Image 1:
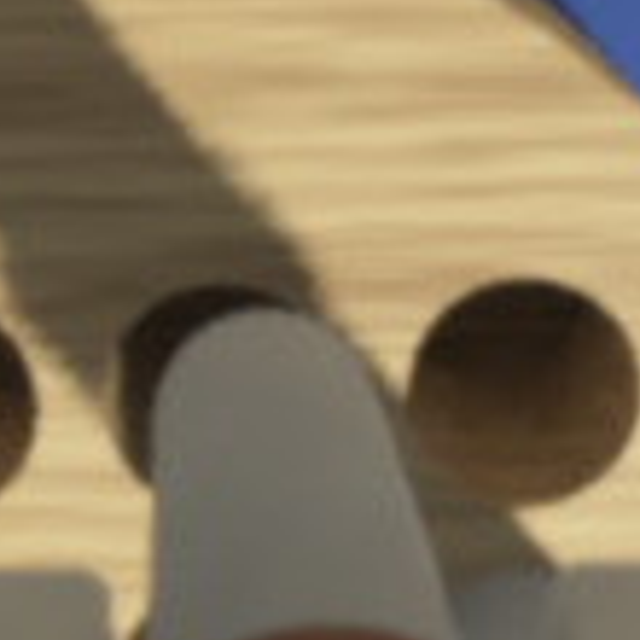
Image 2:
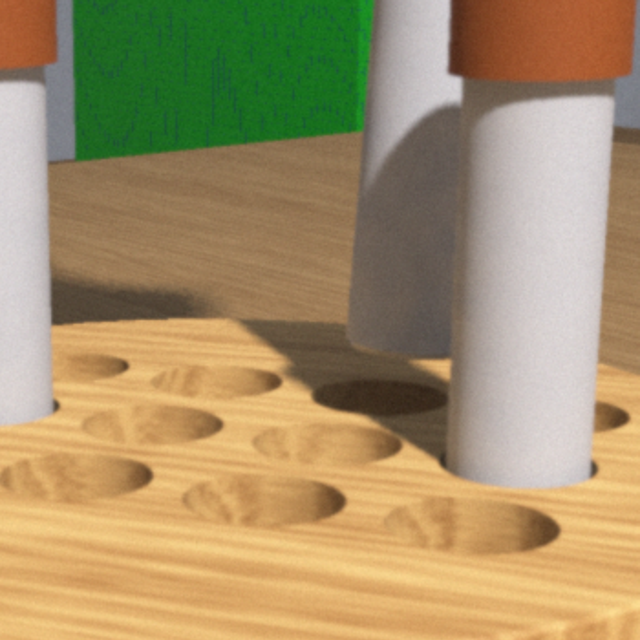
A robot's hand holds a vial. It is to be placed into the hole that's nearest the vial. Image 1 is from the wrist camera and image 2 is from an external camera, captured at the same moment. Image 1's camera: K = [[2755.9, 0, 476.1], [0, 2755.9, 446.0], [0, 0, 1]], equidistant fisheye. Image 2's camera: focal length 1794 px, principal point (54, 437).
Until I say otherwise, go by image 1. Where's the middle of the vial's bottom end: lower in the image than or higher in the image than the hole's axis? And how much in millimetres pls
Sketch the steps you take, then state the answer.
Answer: Tip at (265, 417), hole at (221, 401)
Gap along the axis ≈ 7.2 mm
Pushed straight in, it lands at (267, 395)
Its miss has a component of 4.9 px up in the image
Scale that way ≈ 12.45 px/mm
Offset = 4.9 / 12.45 = 0.4 mm
So: higher, 0.4 mm
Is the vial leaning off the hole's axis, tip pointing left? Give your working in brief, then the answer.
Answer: Tip at (265, 417)
50 mm back along its center line: (291, 595)
If it were straight, that would be at (249, 628)
The difference has a component of 42.9 px right
At about 17.23 px/mm, that's 42.9 / 17.23 = 2.5 mm
Its rear end leans asin(2.5 / 50) = 3° that way, so its tip points left
So: yes
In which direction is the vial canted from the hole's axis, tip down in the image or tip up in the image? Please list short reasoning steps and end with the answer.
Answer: Tip at (265, 417)
50 mm back along its center line: (291, 595)
If it were straight, that would be at (249, 628)
The difference has a component of 31.9 px up in the image
At about 16.39 px/mm, that's 31.9 / 16.39 = 1.9 mm
Its rear end leans asin(1.9 / 50) = 2° that way, so its tip points down in the image
So: down
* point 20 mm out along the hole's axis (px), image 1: (212, 468)
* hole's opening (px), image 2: (379, 397)
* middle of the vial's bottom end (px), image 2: (407, 347)
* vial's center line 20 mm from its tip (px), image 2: (421, 199)
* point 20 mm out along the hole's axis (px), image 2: (383, 252)
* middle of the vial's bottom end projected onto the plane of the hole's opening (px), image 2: (405, 398)
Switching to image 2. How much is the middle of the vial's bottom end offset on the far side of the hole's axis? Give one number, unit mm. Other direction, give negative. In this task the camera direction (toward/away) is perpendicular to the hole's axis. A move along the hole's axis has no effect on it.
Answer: -0.6
